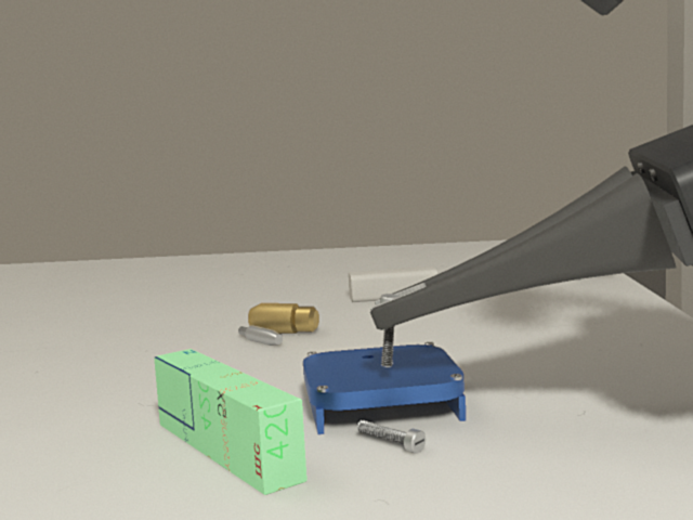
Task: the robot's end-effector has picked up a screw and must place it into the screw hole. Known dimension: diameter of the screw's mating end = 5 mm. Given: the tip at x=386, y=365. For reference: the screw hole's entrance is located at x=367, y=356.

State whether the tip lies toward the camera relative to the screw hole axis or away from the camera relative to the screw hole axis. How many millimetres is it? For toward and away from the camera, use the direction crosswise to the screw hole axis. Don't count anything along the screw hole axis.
Toward, 40.0 mm
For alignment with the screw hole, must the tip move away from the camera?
Yes
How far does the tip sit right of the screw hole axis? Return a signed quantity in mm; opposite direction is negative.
8.6
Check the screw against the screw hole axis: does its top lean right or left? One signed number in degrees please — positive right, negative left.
6
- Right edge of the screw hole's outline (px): x=373, y=356
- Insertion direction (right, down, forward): [0.05, 0.99, 0.16]
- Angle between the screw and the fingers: 64°
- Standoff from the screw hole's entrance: 7.1 mm
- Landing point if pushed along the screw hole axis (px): x=387, y=381
